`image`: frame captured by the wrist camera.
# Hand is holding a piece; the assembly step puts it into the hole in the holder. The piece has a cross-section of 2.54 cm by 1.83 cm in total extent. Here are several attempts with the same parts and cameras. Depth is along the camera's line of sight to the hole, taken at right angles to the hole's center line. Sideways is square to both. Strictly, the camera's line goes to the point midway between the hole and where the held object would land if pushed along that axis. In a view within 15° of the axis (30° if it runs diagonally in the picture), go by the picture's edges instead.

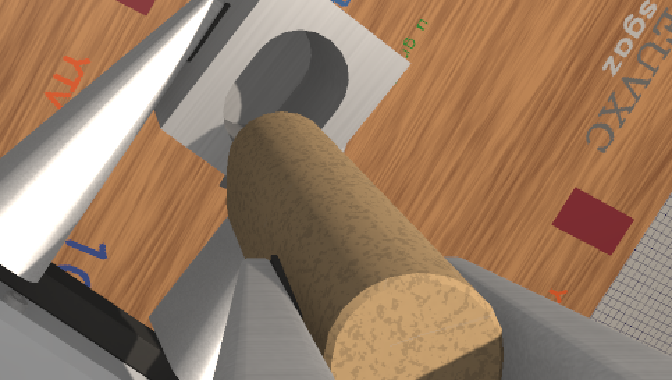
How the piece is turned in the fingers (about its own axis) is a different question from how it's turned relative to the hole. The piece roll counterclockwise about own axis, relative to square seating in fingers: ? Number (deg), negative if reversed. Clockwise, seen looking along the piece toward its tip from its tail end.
0
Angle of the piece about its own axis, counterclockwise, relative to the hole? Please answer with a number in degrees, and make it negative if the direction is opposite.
37
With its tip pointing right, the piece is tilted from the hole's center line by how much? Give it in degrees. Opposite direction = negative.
1
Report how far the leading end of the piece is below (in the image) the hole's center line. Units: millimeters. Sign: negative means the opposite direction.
13

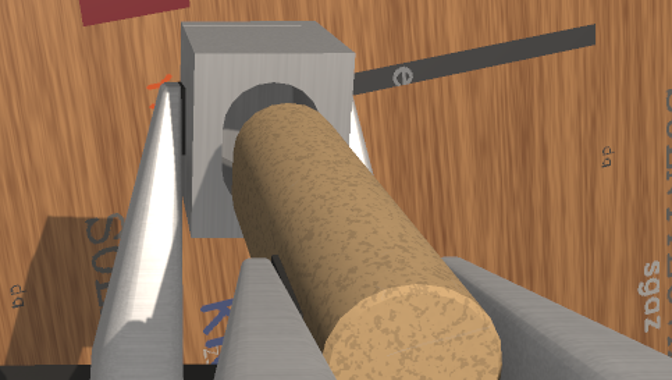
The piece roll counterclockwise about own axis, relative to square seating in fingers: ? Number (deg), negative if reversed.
0
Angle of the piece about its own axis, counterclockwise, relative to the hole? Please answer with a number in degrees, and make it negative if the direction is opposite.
0
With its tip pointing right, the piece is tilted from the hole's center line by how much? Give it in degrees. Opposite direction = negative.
0
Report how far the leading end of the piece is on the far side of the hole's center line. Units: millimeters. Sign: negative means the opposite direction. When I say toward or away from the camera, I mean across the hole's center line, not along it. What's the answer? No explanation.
0
